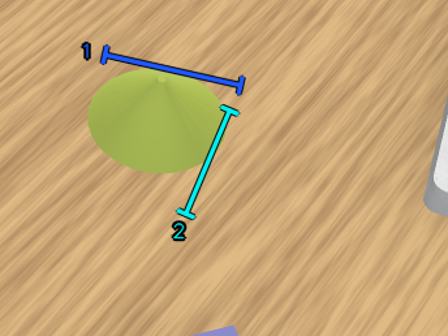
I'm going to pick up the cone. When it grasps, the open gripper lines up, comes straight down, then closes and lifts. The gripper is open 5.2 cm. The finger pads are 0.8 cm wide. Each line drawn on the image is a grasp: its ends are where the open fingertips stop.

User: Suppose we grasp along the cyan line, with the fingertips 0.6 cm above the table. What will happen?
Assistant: The fingers miss it, and close on air.
